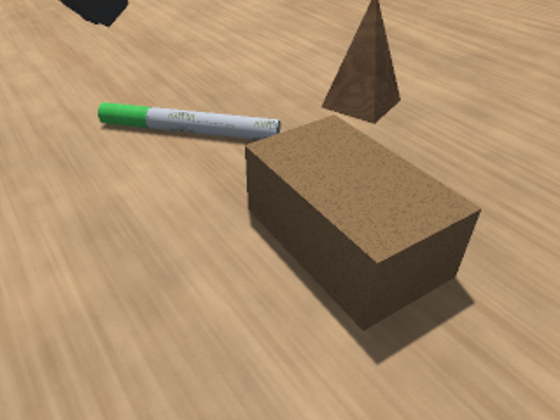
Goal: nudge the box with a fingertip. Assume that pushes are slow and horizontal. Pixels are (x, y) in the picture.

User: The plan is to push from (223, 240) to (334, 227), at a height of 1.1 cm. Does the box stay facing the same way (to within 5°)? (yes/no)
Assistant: yes
